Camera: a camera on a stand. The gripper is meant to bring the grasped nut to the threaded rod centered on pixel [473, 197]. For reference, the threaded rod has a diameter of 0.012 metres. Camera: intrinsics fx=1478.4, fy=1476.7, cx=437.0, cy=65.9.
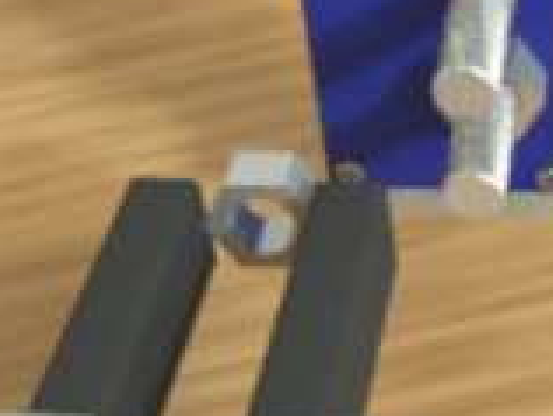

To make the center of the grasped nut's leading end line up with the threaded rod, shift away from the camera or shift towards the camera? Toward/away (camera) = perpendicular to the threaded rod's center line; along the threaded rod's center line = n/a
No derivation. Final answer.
Towards

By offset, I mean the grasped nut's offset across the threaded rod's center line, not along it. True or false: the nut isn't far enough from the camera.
False

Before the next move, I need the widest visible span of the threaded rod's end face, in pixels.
62 px

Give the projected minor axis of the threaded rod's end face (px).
45 px

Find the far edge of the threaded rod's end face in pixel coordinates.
[466, 218]

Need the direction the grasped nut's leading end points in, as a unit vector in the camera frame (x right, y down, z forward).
[0.09, -0.54, 0.84]

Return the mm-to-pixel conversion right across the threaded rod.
5.4

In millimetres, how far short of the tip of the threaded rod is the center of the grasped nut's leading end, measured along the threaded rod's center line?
1.1 mm

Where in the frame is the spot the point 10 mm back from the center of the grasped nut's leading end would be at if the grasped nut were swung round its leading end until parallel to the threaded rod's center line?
[260, 229]

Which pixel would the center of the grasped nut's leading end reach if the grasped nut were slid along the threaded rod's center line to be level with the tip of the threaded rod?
[273, 188]

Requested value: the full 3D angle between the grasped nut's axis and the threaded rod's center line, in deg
5°
